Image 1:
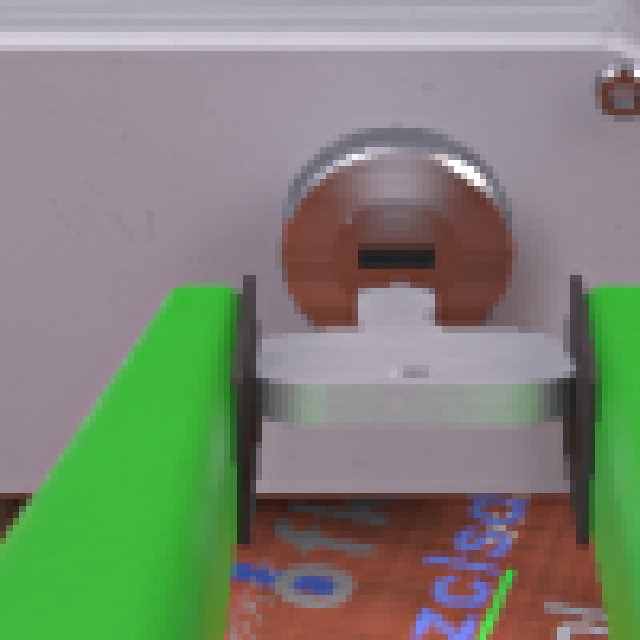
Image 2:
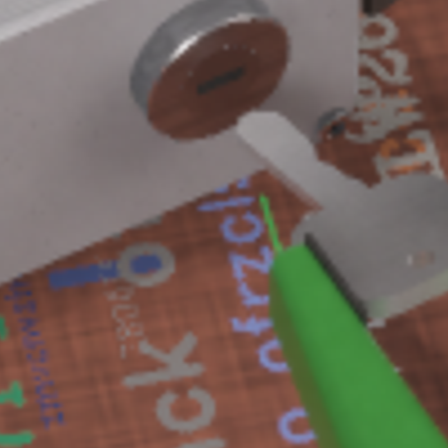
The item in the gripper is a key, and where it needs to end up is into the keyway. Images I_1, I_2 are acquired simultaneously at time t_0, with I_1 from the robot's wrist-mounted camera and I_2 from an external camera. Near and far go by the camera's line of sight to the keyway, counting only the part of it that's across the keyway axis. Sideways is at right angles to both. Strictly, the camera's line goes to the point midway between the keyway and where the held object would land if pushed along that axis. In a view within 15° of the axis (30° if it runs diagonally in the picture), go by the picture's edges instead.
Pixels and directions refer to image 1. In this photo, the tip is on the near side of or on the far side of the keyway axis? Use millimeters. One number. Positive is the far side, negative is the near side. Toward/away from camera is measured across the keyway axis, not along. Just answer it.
0

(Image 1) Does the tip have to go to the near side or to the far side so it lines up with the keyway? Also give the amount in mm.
0 mm

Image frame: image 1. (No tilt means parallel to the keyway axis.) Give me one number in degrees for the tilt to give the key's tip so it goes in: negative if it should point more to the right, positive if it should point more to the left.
-2°

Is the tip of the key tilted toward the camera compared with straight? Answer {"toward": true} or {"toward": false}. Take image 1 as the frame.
{"toward": false}

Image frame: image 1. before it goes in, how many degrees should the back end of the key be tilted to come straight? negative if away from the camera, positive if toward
-19°

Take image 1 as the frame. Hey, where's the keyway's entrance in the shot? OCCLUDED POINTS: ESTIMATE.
[396, 257]

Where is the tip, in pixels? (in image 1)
[396, 297]

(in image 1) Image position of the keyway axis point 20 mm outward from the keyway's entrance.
[397, 351]

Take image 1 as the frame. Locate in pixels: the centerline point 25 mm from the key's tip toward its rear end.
[404, 338]

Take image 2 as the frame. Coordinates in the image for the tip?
[248, 120]

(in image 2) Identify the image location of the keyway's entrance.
[220, 80]

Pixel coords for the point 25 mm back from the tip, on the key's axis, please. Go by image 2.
[332, 190]

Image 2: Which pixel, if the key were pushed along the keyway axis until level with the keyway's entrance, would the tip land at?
[220, 80]

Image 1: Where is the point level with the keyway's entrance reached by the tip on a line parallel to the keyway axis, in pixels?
[396, 258]

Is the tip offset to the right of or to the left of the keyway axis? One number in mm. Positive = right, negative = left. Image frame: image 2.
0
